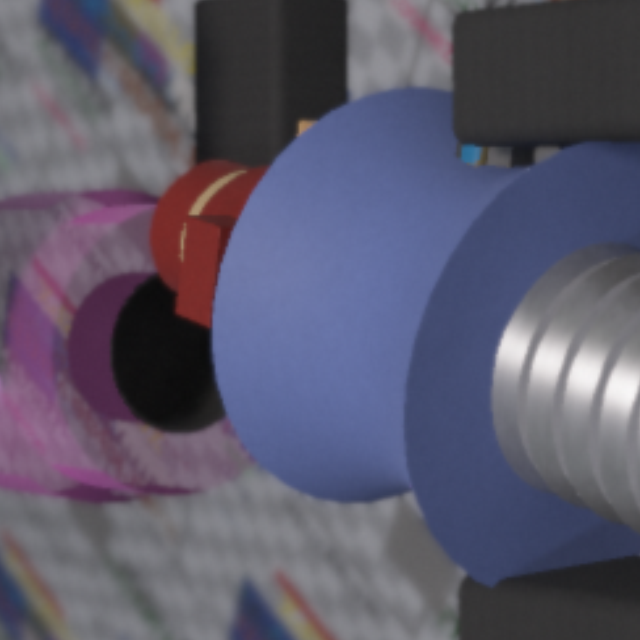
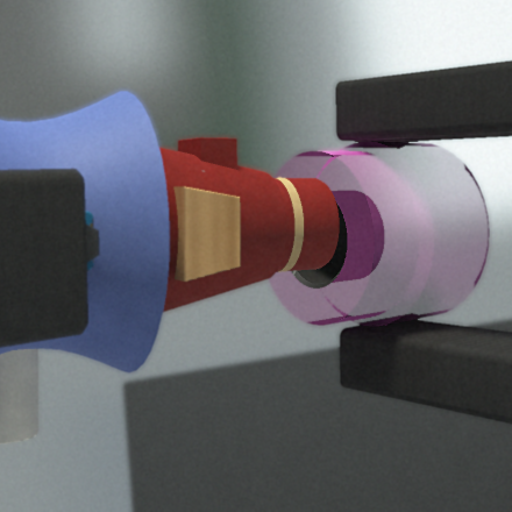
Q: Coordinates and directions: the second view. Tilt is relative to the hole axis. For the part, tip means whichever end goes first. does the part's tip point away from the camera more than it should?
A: no
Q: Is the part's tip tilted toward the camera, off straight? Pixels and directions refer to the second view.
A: Yes.
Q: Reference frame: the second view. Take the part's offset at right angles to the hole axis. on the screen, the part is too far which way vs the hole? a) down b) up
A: b
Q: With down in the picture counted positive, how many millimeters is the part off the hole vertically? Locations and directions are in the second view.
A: -2 mm
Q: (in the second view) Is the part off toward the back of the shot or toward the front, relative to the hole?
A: Toward the front
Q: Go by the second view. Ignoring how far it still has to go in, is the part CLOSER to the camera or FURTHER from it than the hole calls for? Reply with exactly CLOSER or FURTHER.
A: CLOSER
